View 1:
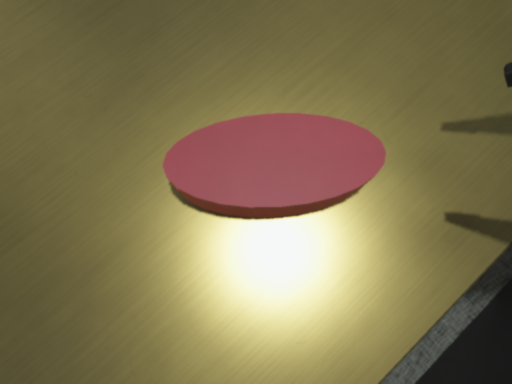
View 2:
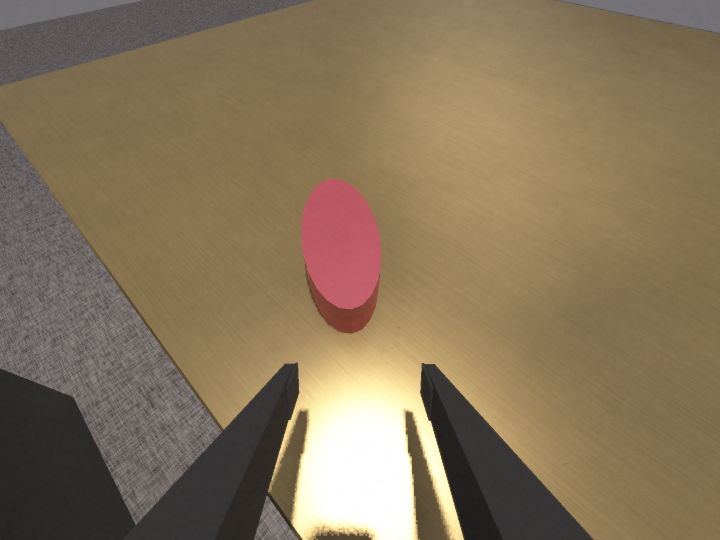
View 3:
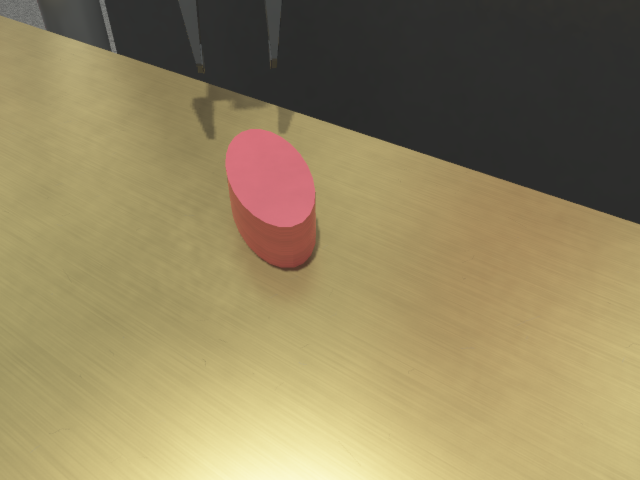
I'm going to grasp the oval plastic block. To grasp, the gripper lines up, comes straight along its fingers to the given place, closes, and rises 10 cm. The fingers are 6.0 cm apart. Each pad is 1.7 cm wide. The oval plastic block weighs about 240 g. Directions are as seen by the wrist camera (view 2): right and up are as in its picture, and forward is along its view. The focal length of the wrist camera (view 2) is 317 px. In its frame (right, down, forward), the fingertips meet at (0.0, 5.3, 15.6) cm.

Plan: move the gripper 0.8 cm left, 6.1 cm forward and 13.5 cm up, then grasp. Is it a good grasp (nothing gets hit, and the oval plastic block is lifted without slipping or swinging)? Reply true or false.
false
